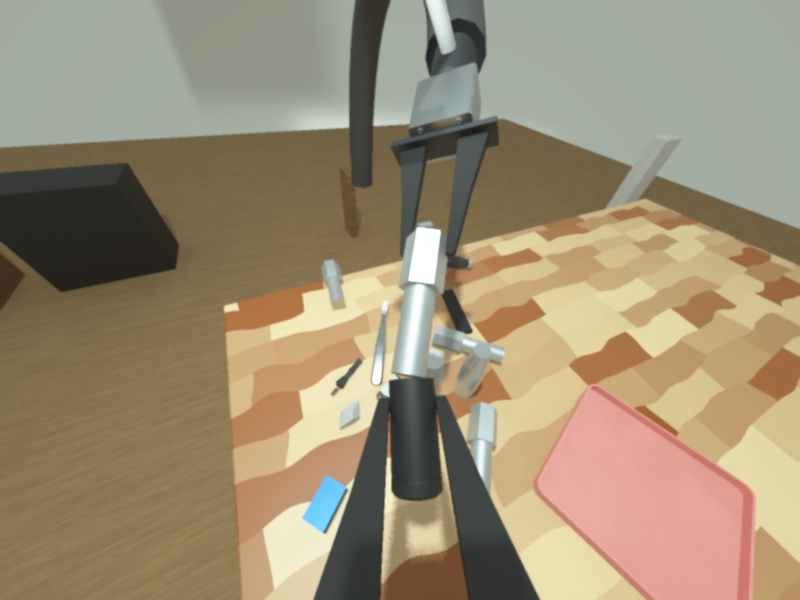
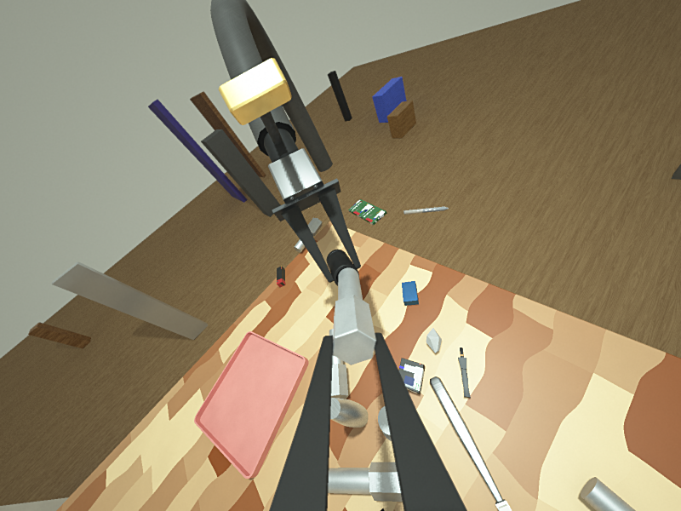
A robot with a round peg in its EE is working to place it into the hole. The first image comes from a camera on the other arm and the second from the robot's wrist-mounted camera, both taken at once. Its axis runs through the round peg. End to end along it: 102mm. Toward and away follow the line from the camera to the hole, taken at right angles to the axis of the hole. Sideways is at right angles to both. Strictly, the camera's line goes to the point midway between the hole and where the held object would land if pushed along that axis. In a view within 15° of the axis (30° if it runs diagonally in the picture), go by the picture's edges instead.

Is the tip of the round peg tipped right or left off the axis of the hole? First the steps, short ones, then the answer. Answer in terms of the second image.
Tip at [348, 277]
50 mm back along its center line: [350, 303]
If it were straight, that would be at [361, 299]
The difference has a component of 11.2 px left
At about 1.12 px/mm, that's 11.2 / 1.12 = 10.0 mm
Its rear end leans asin(10.0 / 50) = 12° that way, so its tip points right
Answer: Right

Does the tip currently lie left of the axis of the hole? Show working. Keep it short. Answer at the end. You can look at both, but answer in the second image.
Tip at [348, 277], hole at [346, 277]
Gap along the axis ≈ 2.4 mm
Pushed straight in, it lands at [348, 276]
Its miss has a component of 1.7 px right
Scale that way ≈ 0.9 px/mm
Offset = 1.7 / 0.9 = 1.9 mm
Answer: No
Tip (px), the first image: [408, 375]
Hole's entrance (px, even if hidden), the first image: [411, 379]
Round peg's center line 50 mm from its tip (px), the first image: [418, 302]
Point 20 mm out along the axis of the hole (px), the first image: [409, 348]
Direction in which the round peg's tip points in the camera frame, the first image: [-0.16, 0.93, -0.34]
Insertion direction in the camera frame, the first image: [0.04, 0.93, -0.35]
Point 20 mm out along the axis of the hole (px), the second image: [350, 284]
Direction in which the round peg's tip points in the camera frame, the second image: [0.00, -0.39, 0.92]
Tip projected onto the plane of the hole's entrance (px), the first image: [408, 379]
